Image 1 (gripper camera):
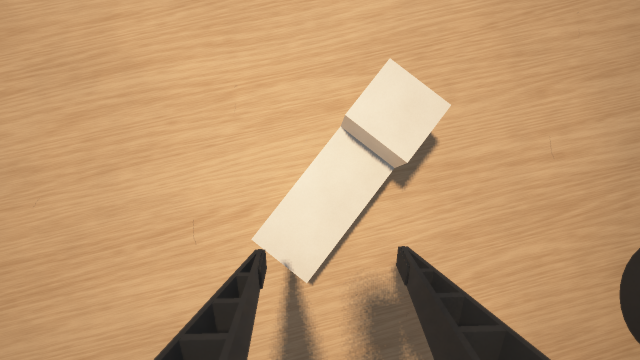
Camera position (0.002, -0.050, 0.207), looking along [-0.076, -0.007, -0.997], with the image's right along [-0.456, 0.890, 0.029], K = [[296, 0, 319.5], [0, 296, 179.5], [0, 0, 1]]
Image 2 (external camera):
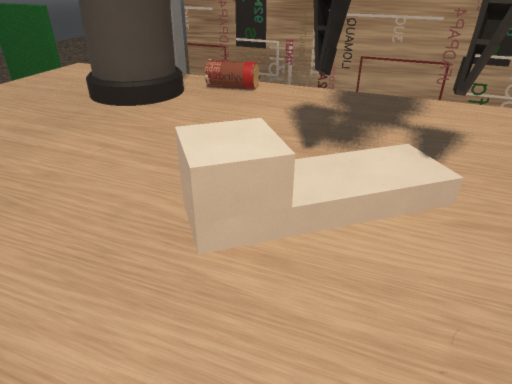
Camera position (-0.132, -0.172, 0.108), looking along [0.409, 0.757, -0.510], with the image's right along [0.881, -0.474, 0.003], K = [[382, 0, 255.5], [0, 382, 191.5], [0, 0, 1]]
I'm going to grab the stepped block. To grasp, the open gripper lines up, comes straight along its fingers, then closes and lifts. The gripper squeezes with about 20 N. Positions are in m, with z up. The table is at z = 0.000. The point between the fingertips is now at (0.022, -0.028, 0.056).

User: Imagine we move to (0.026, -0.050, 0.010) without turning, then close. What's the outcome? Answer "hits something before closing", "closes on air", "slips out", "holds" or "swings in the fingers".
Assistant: hits something before closing
